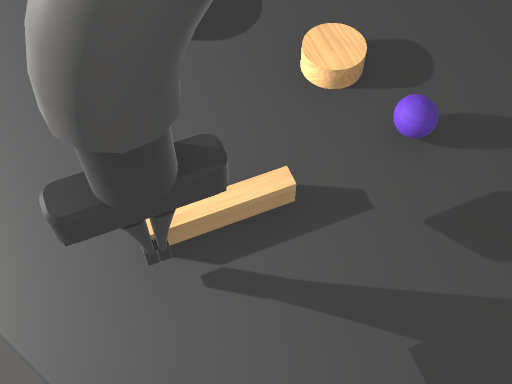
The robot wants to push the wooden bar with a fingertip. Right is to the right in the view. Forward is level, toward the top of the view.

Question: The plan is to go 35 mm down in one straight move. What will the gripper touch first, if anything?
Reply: The table
